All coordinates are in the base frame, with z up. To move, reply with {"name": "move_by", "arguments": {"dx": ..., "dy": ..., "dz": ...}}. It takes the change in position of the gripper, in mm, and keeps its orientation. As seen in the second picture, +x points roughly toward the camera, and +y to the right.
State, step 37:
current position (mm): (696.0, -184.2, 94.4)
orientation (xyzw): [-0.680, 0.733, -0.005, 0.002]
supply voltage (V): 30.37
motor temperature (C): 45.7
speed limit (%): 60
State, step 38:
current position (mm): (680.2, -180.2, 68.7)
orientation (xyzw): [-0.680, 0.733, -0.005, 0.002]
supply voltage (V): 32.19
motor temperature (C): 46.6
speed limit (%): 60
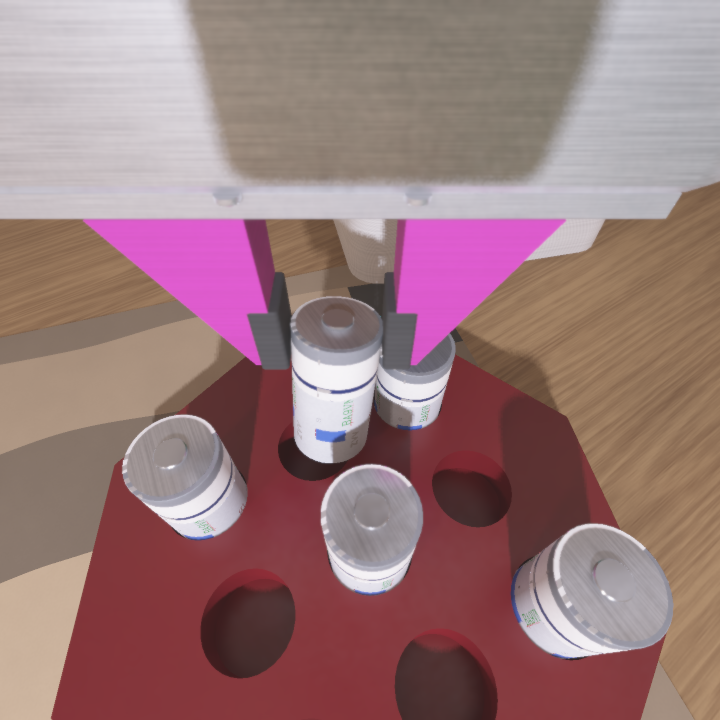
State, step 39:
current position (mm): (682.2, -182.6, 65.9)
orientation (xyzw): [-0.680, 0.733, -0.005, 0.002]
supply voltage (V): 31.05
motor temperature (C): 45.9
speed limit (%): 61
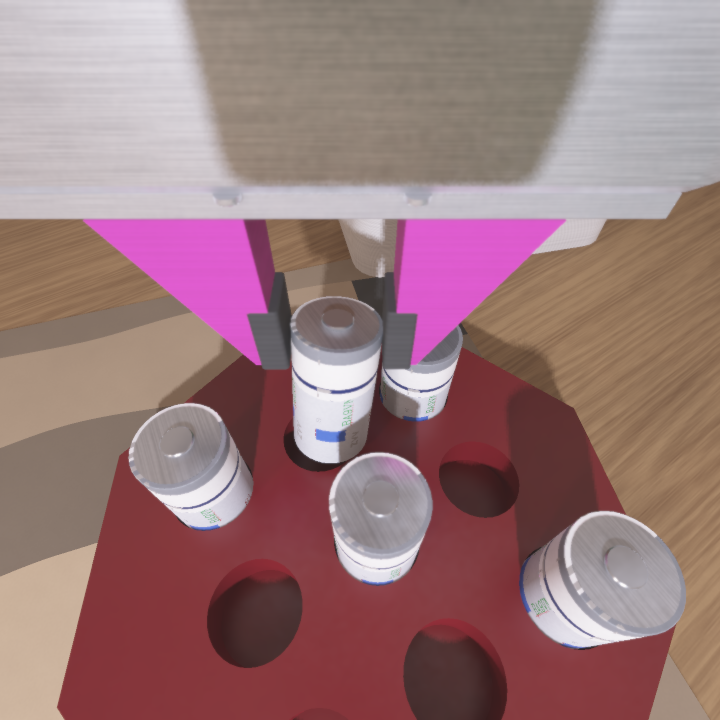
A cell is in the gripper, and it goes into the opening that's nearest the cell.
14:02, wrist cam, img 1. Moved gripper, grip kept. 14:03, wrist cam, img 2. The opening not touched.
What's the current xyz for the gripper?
(682.2, -182.6, 65.9)
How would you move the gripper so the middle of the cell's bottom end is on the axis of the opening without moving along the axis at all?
{"name": "move_by", "arguments": {"dx": -0.9, "dy": -3.8, "dz": 0.0}}
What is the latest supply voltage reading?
31.05 V
